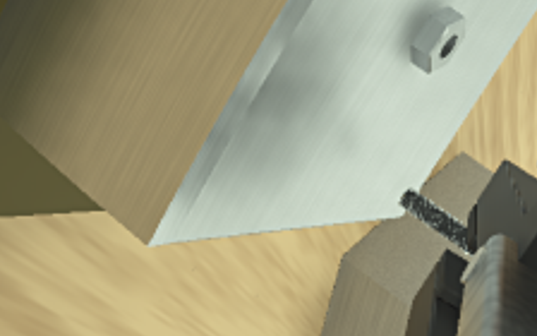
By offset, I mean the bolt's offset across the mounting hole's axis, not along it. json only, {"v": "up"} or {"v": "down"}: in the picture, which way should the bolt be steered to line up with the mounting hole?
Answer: {"v": "up"}
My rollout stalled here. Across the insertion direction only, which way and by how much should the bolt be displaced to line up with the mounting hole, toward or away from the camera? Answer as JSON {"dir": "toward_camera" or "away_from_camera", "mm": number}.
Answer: {"dir": "toward_camera", "mm": 14.3}
